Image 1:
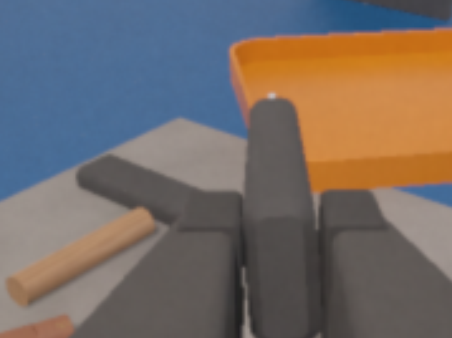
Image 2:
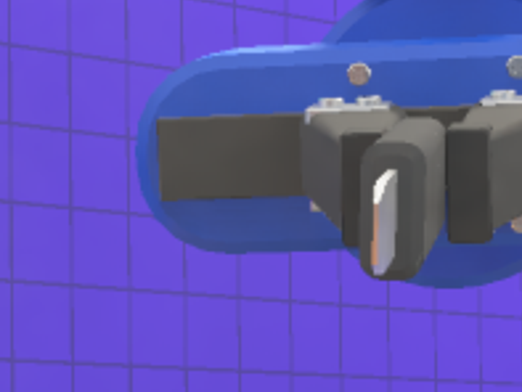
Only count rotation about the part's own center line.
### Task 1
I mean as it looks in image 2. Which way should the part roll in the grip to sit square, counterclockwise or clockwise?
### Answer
Counterclockwise
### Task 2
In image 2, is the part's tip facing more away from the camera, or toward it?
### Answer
Toward
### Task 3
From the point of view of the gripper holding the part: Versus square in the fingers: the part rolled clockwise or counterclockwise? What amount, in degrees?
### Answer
Counterclockwise, 3°
